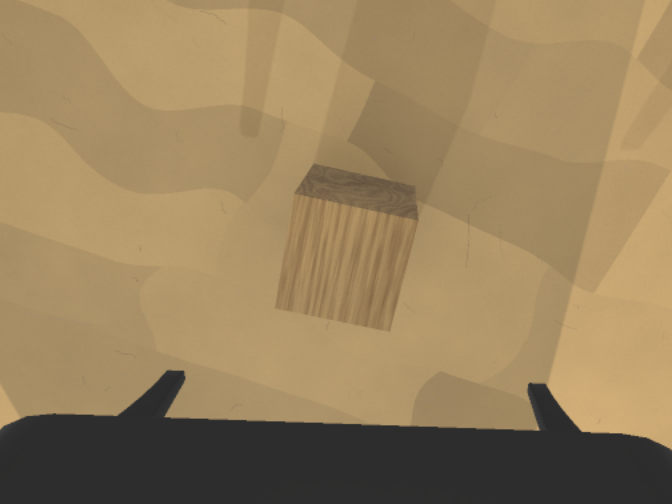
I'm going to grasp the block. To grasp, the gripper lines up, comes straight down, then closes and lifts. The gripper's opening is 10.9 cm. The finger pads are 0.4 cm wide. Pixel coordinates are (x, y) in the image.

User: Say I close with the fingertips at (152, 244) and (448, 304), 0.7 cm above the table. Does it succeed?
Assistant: No
